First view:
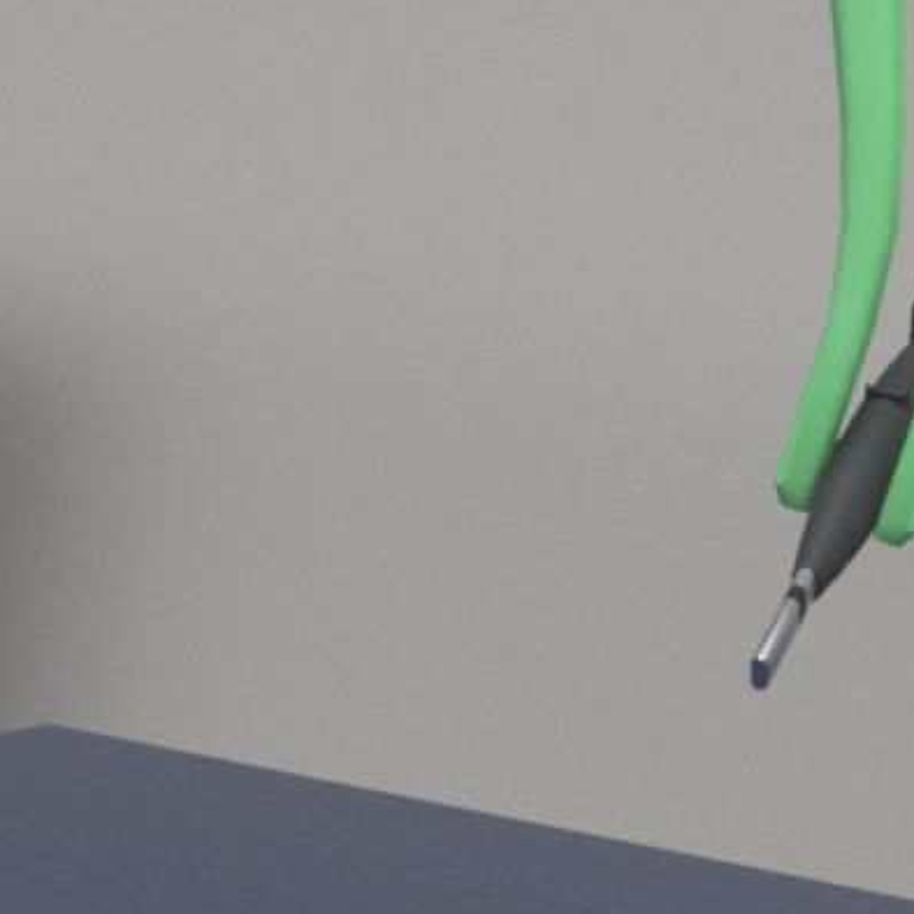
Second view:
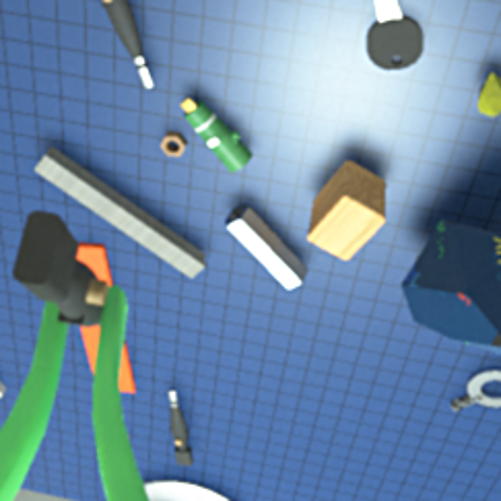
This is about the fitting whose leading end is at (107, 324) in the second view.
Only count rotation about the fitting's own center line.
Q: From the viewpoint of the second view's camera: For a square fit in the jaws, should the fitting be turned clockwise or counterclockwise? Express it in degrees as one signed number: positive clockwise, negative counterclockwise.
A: -10
